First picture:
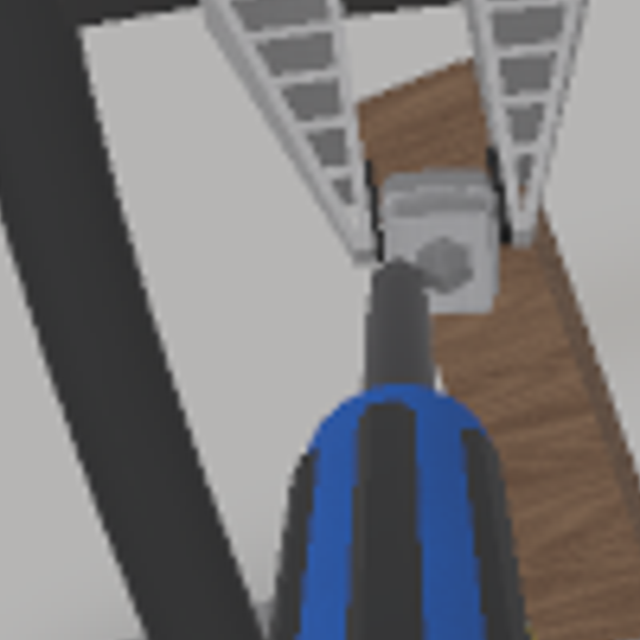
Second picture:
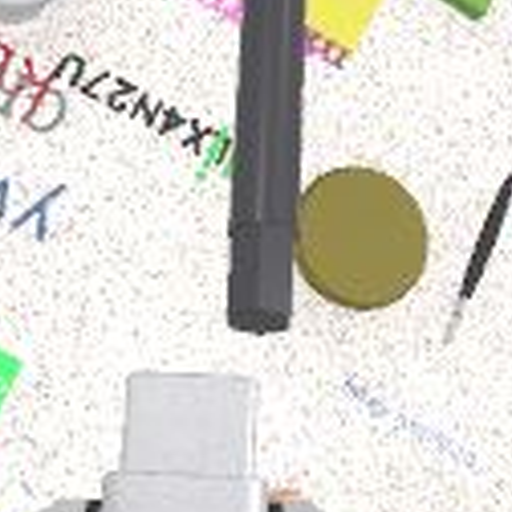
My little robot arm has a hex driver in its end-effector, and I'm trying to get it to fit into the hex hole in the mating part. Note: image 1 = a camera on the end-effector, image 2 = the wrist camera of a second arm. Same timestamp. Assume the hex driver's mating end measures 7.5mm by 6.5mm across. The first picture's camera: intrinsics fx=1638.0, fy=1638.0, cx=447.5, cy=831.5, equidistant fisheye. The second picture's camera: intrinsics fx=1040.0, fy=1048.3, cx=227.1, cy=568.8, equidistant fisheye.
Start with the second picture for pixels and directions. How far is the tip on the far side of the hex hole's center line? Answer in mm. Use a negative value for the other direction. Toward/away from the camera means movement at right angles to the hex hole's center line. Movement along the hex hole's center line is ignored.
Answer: -0.1
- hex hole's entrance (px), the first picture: (443, 265)
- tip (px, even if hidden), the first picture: (397, 284)
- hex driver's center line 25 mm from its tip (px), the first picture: (398, 340)
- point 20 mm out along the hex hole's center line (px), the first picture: (448, 306)
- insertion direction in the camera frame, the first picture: [-0.03, -0.56, 0.83]
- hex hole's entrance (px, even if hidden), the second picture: (195, 393)
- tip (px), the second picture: (258, 324)
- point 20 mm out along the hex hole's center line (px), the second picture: (207, 213)
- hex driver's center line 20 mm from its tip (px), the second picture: (267, 154)
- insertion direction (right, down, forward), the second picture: [-0.05, 0.99, -0.12]
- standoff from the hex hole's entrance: 7.6 mm
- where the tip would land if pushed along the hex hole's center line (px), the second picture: (255, 396)
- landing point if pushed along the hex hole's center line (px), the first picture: (397, 269)
